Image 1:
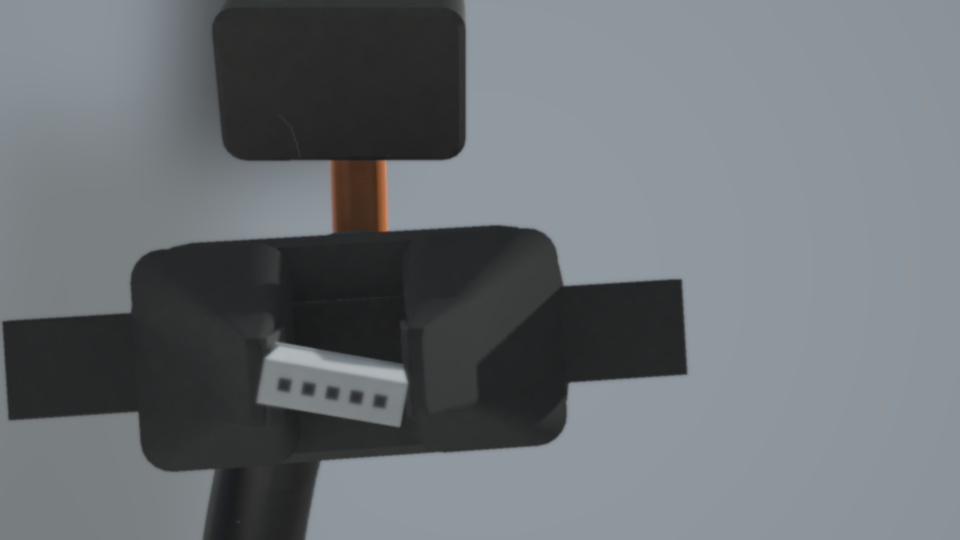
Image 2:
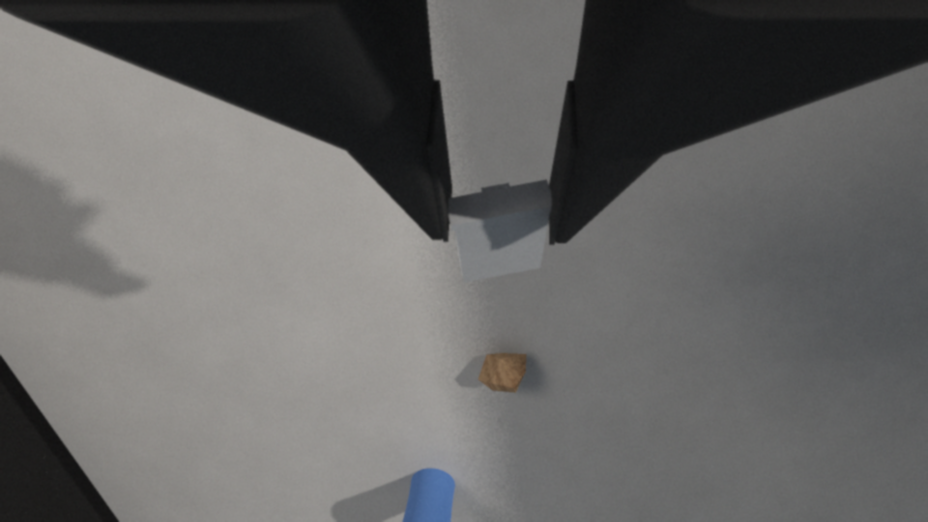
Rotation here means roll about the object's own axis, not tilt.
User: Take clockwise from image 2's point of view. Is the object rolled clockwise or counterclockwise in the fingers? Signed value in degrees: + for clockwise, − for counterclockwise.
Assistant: -13.8
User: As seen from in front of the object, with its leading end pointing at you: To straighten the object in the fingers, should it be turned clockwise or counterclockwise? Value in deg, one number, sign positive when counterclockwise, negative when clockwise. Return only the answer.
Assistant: +13.8
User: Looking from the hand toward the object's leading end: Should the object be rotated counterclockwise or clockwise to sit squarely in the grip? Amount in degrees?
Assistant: clockwise, 13.8°
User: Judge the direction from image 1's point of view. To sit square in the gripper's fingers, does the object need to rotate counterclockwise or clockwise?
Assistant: counterclockwise
